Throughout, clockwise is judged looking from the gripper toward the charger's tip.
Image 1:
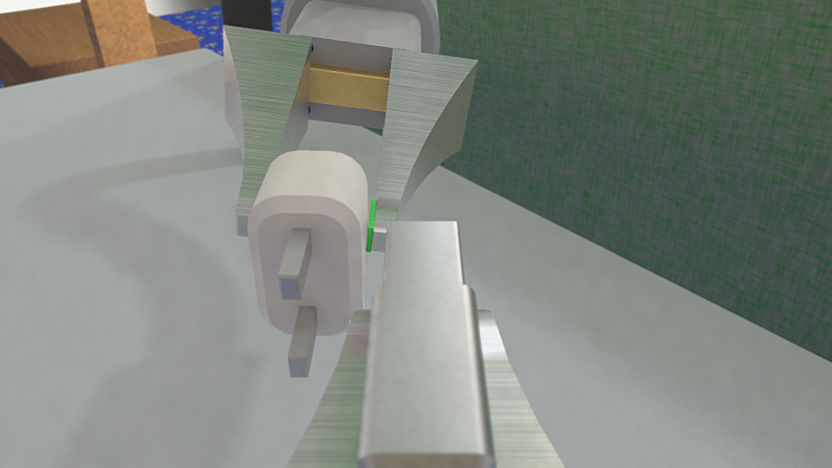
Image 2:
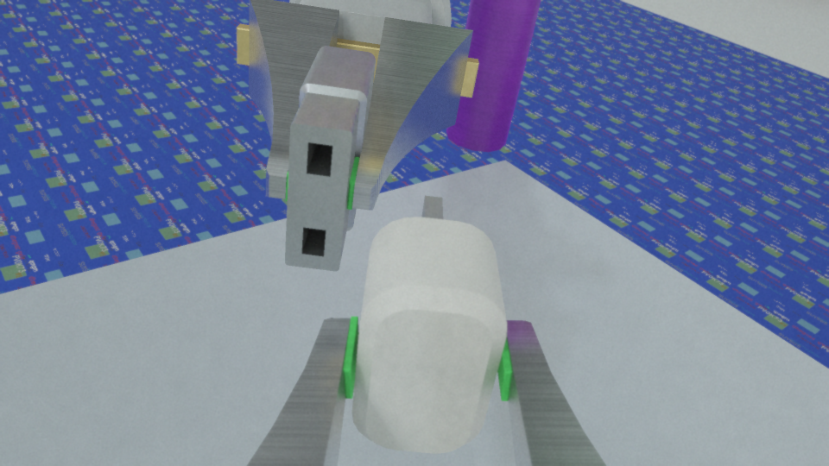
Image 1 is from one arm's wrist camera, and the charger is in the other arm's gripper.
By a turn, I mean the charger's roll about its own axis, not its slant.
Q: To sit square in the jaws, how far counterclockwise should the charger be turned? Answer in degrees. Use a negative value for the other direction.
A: 6
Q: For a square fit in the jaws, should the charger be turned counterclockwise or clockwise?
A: counterclockwise
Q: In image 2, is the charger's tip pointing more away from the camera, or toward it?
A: away
